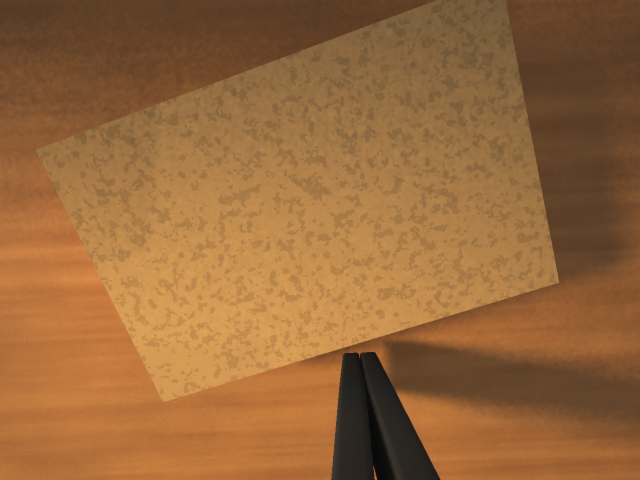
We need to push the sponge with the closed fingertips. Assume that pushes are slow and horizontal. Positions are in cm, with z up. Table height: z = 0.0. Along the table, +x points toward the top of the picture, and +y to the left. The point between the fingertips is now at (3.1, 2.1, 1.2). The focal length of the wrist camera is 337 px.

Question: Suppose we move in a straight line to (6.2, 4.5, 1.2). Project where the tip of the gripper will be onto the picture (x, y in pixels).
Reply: (285, 290)

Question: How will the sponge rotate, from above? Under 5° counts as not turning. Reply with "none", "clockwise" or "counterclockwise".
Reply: clockwise
